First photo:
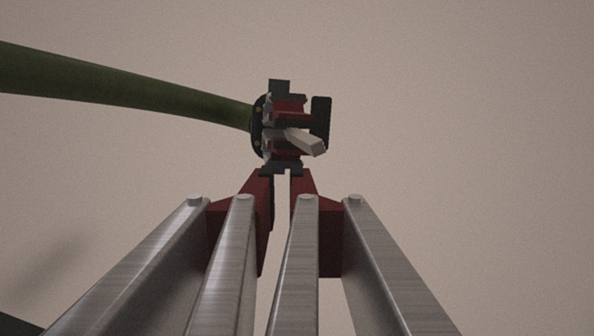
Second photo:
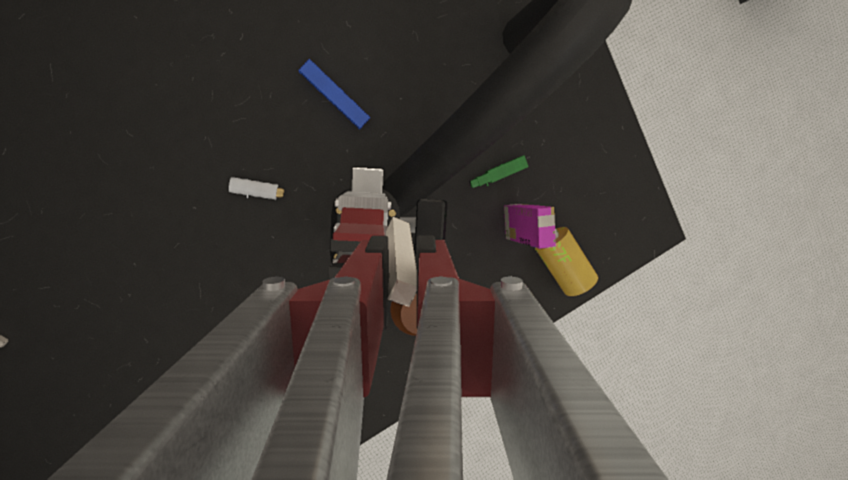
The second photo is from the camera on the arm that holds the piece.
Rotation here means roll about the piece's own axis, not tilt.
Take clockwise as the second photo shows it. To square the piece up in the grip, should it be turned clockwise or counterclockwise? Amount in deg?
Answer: counterclockwise, 26 degrees
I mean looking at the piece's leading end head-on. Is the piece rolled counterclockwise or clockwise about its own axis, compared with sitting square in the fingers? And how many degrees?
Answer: counterclockwise, 26 degrees
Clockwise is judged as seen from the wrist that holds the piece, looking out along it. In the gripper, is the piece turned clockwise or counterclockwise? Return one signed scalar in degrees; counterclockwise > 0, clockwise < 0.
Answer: -26
